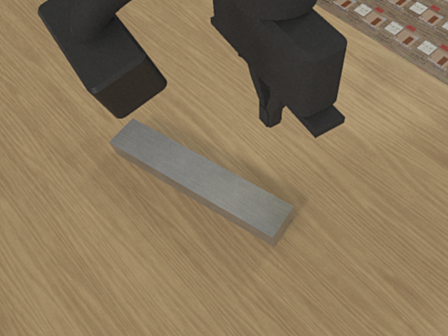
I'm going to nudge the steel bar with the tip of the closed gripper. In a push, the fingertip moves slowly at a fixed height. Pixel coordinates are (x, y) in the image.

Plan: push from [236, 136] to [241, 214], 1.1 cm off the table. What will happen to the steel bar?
It slides, and turns clockwise by about 15° (seen from above).
